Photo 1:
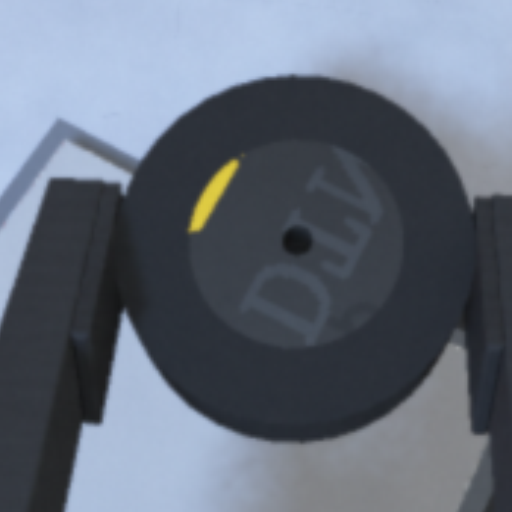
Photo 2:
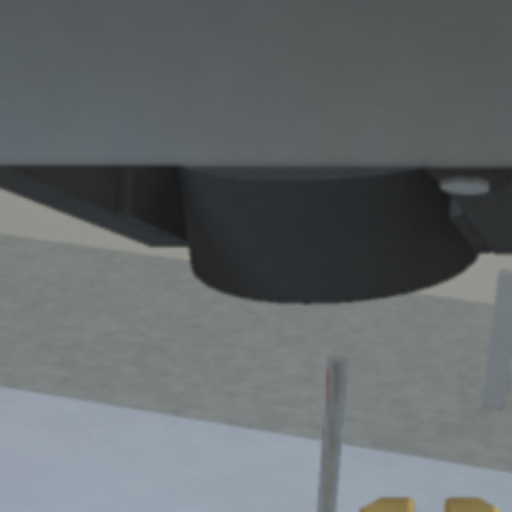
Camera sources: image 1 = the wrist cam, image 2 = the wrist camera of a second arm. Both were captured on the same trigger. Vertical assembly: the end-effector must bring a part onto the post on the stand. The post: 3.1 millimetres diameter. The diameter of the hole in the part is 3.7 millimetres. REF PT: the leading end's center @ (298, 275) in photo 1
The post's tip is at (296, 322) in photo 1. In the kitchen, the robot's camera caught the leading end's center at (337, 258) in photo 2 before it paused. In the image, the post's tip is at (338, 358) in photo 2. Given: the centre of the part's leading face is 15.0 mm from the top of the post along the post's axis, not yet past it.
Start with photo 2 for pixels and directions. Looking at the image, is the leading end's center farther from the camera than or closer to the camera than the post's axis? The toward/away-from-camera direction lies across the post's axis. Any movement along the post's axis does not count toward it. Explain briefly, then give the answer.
Photo 2: leading end at (337, 258), post at (338, 358)
Photo 1: leading end at (298, 275), post at (296, 322)
Let g be the gap along the axis, d the offset away from photo 2's camera, and s the offset to the right in photo 2
s ≈ -1.3 mm
In photo 2 it looks 14.8 mm out along the axis: 0.96 g + 0.29 d = 14.8
In photo 1 it looks 5.7 mm out along the axis: 0.34 g + 0.81 d + 0.48 s = 5.7
Solving: g = 15.0 mm, d = 1.5 mm
So: Farther
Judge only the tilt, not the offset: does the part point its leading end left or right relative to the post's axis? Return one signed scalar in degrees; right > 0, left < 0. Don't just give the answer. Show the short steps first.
Leading end at (337, 258)
10 mm back along its center line: (332, 192)
If it were straight, that would be at (342, 191)
The difference has a component of 9.7 px left
At about 6.89 px/mm, that's 9.7 / 6.89 = 1.4 mm
Its rear end leans asin(1.4 / 10) = 8° that way, so its leading end points right
So: 8
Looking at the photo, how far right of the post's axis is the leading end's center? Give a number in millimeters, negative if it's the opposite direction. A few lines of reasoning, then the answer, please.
Leading end at (337, 258), post at (338, 358)
Gap along the axis ≈ 15.0 mm
Pushed straight on, it lands at (330, 355)
Its miss has a component of 8.3 px left
Scale that way ≈ 6.55 px/mm
Offset = 8.3 / 6.55 = 1.3 mm
So: -1.3
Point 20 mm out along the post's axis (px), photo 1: (314, 270)
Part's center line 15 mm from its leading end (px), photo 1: (297, 244)
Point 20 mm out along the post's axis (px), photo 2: (348, 228)
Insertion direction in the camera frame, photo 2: [-0.10, 0.94, 0.33]
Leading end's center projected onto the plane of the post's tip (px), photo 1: (285, 314)
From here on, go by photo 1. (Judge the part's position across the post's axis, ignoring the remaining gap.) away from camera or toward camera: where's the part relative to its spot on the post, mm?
away from camera, 0.6 mm
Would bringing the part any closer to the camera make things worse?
No
